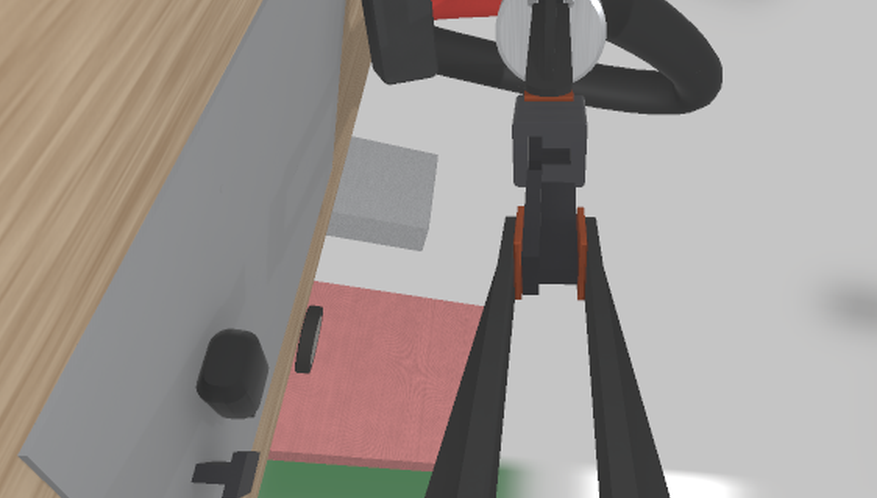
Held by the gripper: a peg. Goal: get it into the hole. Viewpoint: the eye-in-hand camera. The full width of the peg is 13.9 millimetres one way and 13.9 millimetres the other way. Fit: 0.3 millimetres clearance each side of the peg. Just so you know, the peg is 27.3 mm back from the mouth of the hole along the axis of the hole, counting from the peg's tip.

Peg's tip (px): (551, 189)
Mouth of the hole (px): (549, 156)
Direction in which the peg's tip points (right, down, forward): [0.03, -0.68, 0.74]
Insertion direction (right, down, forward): [0.03, -0.57, 0.82]
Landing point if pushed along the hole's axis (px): (551, 146)
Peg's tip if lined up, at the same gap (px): (548, 199)
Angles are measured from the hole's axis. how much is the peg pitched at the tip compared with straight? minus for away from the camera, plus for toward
+8°
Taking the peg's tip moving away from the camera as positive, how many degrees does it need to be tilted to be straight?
8°
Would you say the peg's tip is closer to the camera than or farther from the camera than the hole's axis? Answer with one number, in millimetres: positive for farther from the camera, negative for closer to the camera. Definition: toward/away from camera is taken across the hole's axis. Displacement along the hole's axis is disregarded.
-3.5
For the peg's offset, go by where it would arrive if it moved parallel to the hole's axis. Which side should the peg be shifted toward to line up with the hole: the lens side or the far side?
the far side
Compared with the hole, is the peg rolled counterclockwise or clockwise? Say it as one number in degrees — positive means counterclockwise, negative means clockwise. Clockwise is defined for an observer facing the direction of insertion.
0
